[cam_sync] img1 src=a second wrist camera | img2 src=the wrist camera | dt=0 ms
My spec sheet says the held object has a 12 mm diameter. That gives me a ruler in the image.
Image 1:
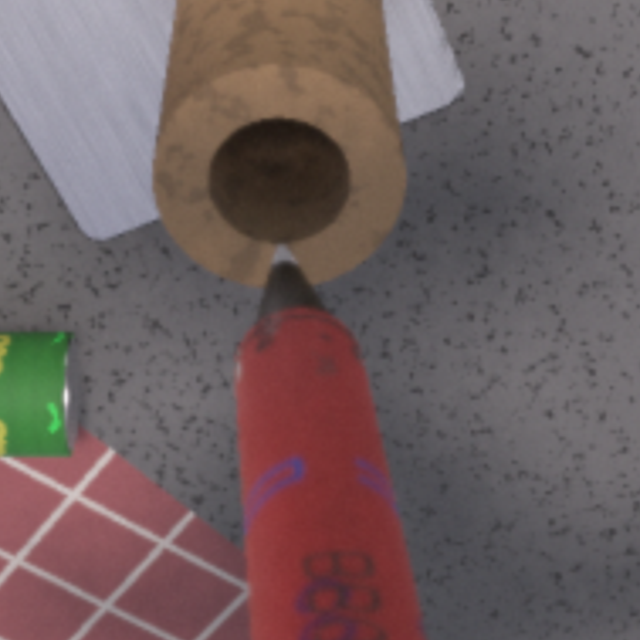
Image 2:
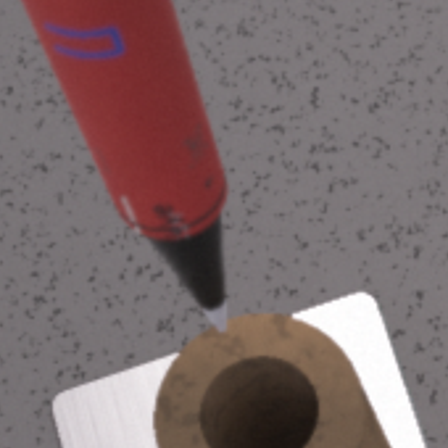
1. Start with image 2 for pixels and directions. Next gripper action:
Swing the held object's back end 4° to the left and 8° toward the bottom of the picture, pivoting on its leading end. Move the held object 3.7 mm toward the bottom of the picture. Then push it straight in.
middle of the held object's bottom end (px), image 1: (281, 250)
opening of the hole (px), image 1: (279, 182)
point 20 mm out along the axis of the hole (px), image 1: (279, 268)
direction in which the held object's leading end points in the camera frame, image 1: [-0.09, -0.43, 0.90]
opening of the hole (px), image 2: (259, 412)
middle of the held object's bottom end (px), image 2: (222, 327)
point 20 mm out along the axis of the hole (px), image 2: (220, 361)
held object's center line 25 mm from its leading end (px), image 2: (177, 207)
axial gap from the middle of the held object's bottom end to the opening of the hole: 22.2 mm
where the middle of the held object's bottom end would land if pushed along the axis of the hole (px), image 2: (264, 388)
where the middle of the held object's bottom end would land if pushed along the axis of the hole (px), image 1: (281, 154)
